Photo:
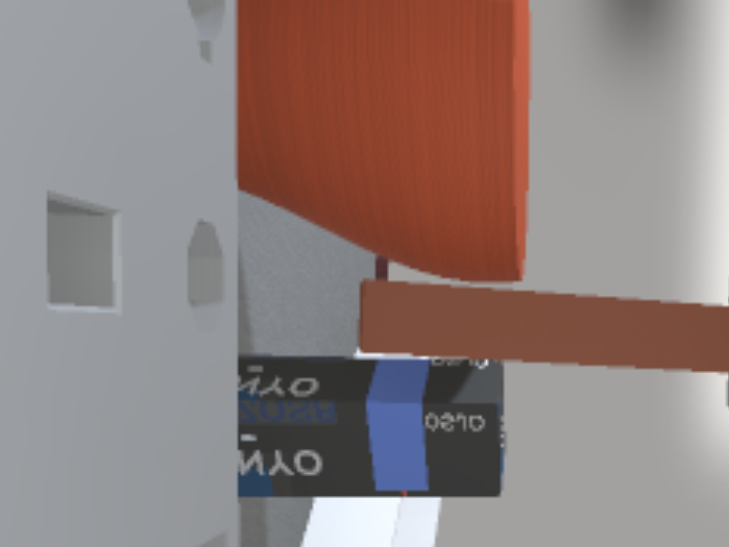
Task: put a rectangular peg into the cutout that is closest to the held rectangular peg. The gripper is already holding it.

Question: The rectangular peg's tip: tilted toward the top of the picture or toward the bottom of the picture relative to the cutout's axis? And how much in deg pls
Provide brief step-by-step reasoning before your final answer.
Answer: Tip at x=364, y=316
30 mm back along its center line: x=588, y=331
If it were straight, that would be at x=590, y=322
The difference has a component of 8.7 px toward the bottom of the picture
At about 7.05 px/mm, that's 8.7 / 7.05 = 1.2 mm
Its tail end leans asin(1.2 / 30) = 2° that way, so its tip points toward the top of the picture
Final answer: Up, 2°
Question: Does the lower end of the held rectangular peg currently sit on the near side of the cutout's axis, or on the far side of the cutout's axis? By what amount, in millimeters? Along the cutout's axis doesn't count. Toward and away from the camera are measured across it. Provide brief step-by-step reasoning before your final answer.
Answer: Tip at x=364, y=316, cutout at x=87, y=256
Gap along the axis ≈ 29.4 mm
Pushed straight in, it lands at x=125, y=309
Its miss has a component of 36.4 px to the far side
Scale that way ≈ 3.46 px/mm
Offset = 36.4 / 3.46 = 10.5 mm
Final answer: Far side, 10.5 mm
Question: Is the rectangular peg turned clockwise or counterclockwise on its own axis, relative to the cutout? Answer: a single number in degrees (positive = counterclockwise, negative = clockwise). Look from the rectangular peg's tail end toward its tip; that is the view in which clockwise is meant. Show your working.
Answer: Across its tip, its midline runs from x=363, y=347 to x=366, y=285
Matched to the cutout, that would run from x=363, y=347 to x=366, y=285
So it's rolled about 0°
Final answer: 0
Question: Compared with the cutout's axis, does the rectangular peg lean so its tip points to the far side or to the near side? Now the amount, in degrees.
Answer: Near side, 5°
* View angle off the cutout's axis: 68°
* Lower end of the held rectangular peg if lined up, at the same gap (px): x=348, y=266
